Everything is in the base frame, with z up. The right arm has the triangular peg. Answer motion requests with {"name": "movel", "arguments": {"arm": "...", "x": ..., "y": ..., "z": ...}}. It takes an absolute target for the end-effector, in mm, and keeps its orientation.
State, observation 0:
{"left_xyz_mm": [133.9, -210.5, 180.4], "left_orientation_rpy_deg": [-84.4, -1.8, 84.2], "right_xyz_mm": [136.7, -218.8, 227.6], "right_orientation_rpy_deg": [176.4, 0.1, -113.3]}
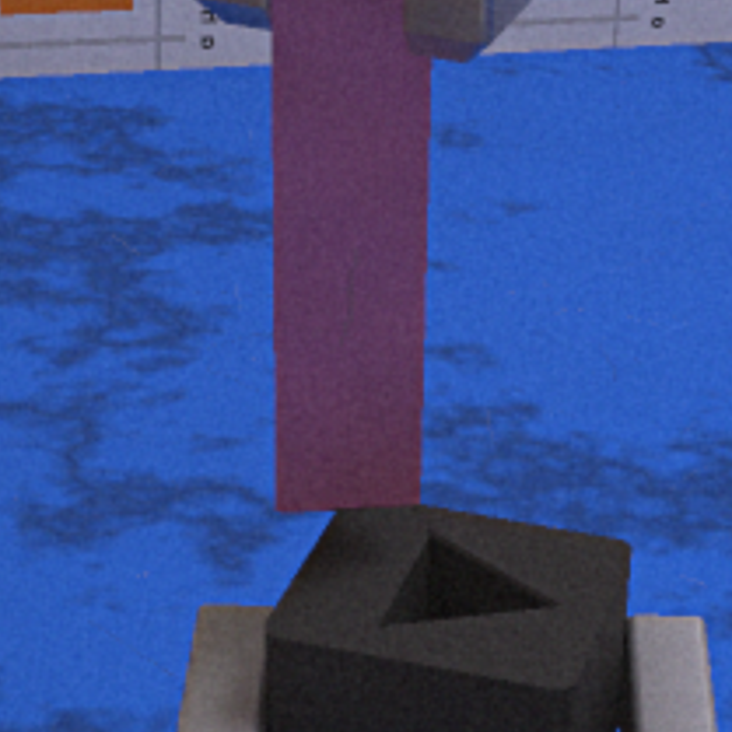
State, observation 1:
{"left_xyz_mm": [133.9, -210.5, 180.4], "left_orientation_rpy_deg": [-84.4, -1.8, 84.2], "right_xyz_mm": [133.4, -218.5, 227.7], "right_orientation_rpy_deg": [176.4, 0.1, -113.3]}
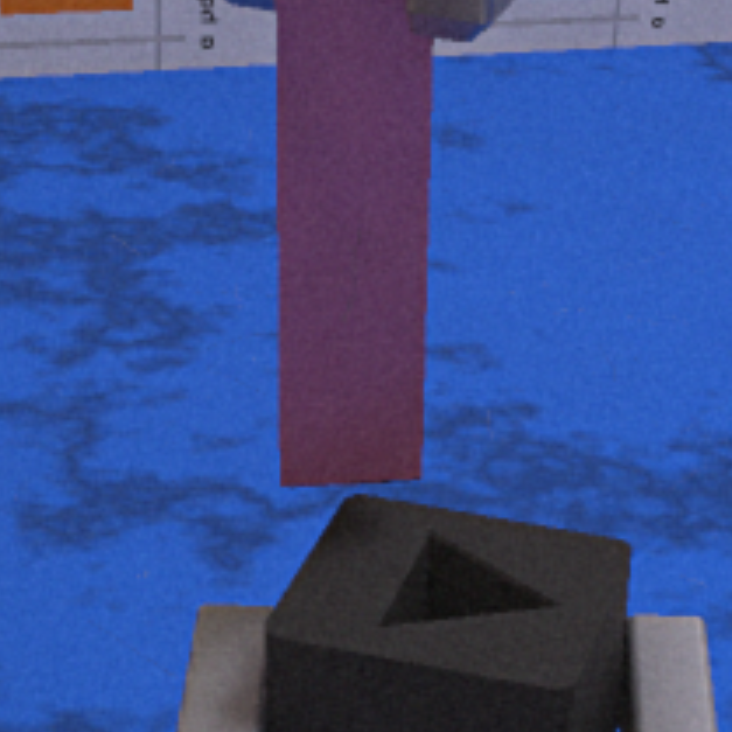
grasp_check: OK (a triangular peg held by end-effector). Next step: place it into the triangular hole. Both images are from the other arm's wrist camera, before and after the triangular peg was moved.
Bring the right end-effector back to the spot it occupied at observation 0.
{"name": "movel", "arguments": {"arm": "right", "x": 136.7, "y": -218.8, "z": 227.6}}
